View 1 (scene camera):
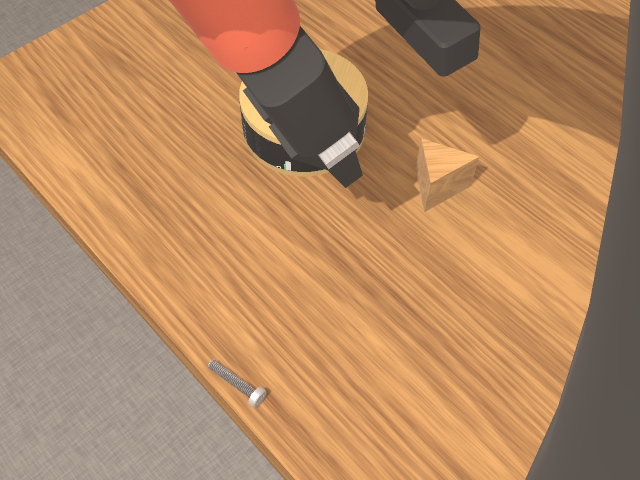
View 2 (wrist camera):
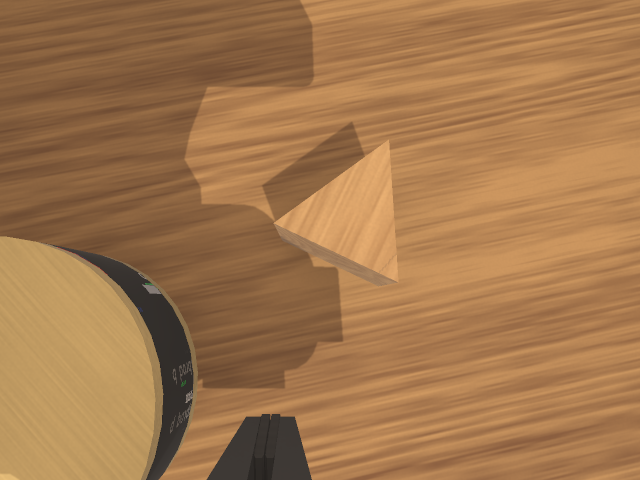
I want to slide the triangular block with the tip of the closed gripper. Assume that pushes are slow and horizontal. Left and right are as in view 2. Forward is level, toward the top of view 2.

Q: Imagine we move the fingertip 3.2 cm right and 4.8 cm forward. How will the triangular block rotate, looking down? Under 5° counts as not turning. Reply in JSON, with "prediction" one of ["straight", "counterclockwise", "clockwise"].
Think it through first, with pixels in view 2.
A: The push goes from (271, 436) to (392, 246).
In view 2, it goes mostly up.
The center of mass is at (348, 224). Projected to the push's height, it's at (352, 216).
The push's line passes right of the center of mass.
Pushing up, right of the center of mass, turns it counterclockwise.
Answer: {"prediction": "counterclockwise"}

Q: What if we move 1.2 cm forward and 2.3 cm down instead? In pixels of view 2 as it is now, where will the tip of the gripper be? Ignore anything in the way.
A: (279, 371)

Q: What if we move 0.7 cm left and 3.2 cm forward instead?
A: (245, 305)

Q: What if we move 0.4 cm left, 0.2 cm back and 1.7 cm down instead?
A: (262, 423)

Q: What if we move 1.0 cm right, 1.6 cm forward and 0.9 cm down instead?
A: (310, 364)

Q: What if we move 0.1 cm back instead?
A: (271, 438)
